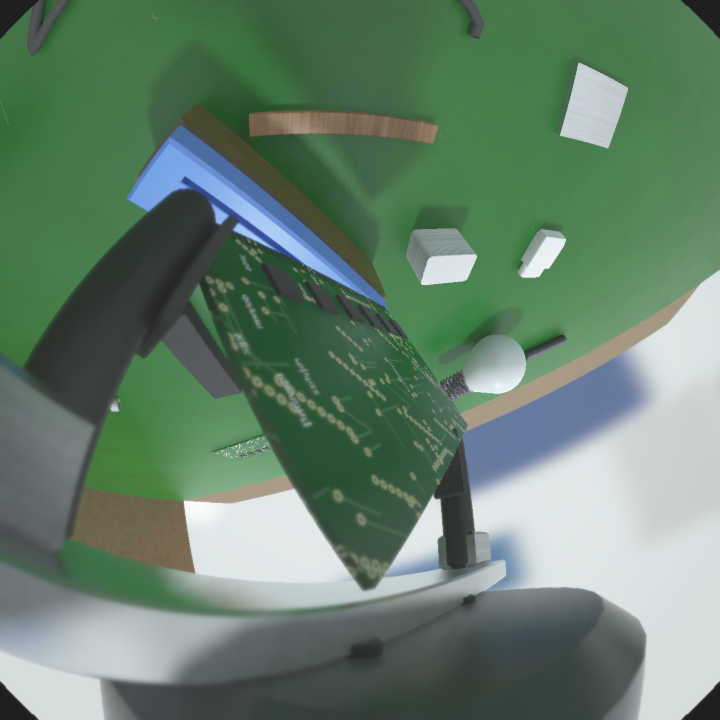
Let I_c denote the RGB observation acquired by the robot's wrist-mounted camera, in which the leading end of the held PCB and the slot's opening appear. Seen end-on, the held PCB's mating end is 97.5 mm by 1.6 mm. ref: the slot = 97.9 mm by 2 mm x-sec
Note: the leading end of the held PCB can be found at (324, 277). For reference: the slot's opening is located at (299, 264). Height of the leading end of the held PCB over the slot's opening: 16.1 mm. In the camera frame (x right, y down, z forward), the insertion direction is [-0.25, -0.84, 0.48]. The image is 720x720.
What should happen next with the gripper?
Tilt the held PCB's back end 17 degrees to the left and 11 degrees toward the viewer, pivoting on its leading end. Move the held PCB 6.6 mm to the left and 6.7 mm away from the viewer. Then slide it straight in.
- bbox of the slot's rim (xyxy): [186, 180, 370, 319]
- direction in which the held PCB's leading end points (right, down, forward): [-0.53, -0.80, 0.28]
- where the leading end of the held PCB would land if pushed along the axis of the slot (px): (315, 245)
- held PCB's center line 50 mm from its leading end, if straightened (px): (370, 444)
